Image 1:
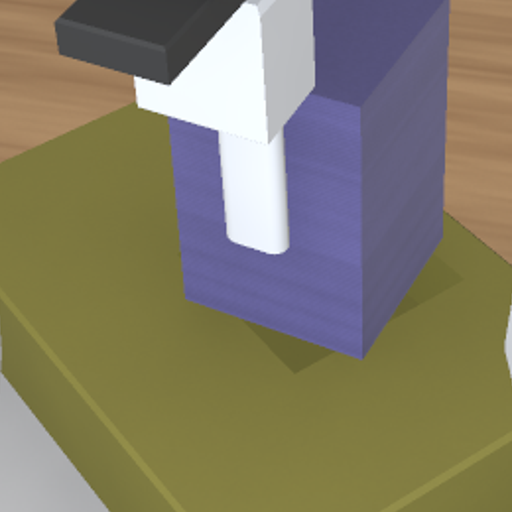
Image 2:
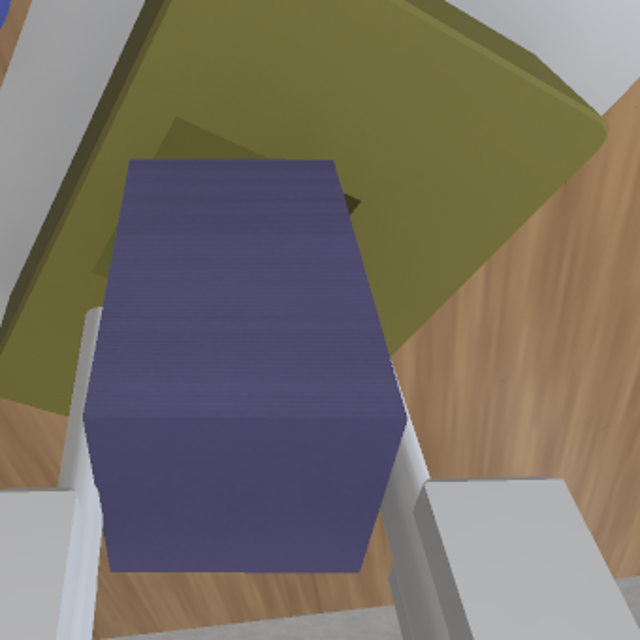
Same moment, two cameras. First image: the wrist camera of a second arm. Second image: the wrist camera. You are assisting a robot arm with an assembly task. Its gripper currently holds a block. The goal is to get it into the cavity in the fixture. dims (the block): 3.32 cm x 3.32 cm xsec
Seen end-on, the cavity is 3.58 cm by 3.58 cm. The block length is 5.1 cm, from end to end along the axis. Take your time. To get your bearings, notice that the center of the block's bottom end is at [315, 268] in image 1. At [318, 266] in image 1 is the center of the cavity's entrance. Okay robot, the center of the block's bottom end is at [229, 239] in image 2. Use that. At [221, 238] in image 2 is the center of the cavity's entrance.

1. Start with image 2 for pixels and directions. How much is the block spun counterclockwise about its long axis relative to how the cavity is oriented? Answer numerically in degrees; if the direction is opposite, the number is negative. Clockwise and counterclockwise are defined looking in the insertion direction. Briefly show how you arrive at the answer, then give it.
Across its tip, its midline runs from [136, 239] to [321, 240]
Matched to the cavity, that would run from [144, 203] to [307, 272]
So it's rolled about 27° counterclockwise
Answer: 27
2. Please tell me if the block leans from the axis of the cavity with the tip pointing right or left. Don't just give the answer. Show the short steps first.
Tip at [229, 239]
50 mm back along its center line: [239, 498]
If it were straight, that would be at [252, 496]
The difference has a component of 13.4 px left
At about 8.43 px/mm, that's 13.4 / 8.43 = 1.6 mm
Its tail end leans asin(1.6 / 50) = 2° that way, so its tip points right
Answer: right
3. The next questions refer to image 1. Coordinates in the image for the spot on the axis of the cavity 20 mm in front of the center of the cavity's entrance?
[314, 179]
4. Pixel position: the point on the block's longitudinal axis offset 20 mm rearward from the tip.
[313, 178]
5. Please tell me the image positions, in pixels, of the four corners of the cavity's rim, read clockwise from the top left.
[176, 253], [338, 172], [464, 279], [294, 374]
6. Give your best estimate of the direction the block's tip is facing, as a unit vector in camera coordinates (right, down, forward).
[0.06, 0.81, 0.59]
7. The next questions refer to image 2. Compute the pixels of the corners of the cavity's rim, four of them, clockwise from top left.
[176, 116], [361, 201], [257, 332], [91, 272]
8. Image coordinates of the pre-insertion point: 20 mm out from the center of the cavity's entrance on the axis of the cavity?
[227, 316]
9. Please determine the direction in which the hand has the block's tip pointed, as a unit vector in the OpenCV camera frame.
[0.00, -0.62, 0.78]
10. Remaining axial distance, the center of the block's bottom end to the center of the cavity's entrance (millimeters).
0.8 mm
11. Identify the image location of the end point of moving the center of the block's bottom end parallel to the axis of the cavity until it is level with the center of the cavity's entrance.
[228, 237]
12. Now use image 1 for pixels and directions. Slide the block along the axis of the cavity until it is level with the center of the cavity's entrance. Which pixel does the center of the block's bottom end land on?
[315, 271]
